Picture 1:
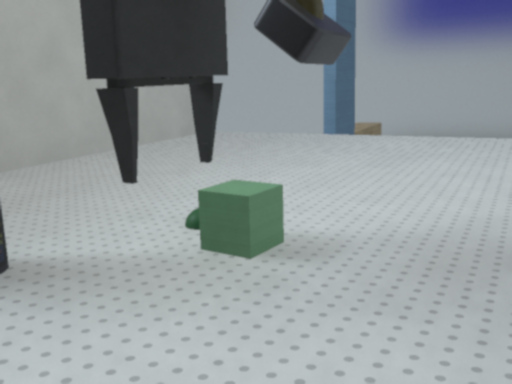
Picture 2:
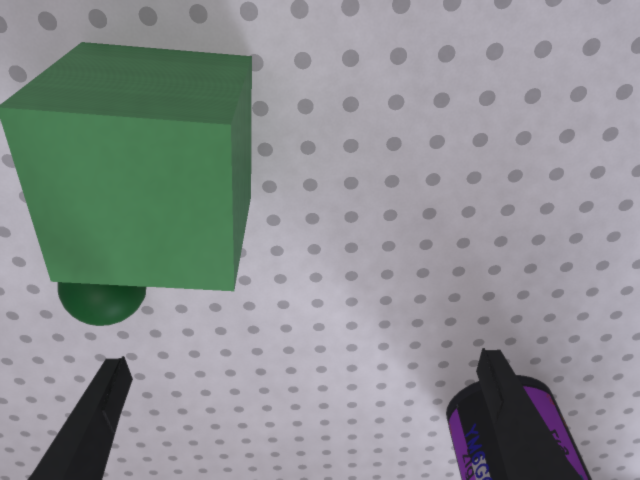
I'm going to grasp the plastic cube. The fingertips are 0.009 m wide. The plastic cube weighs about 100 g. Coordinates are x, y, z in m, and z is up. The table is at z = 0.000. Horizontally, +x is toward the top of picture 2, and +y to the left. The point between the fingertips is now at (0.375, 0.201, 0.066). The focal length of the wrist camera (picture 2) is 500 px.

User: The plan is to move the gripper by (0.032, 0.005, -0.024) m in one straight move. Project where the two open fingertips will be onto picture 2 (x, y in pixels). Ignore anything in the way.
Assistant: (108, 211) and (458, 203)

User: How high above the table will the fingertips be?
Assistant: 0.042 m

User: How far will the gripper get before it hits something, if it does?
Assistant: About 0.029 m

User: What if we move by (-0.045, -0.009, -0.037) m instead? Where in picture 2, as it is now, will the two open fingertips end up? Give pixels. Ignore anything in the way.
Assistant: (210, 365) and (454, 360)

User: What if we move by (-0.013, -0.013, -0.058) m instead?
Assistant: (220, 262) and (466, 257)

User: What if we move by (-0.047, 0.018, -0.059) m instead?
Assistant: (153, 325) and (373, 320)
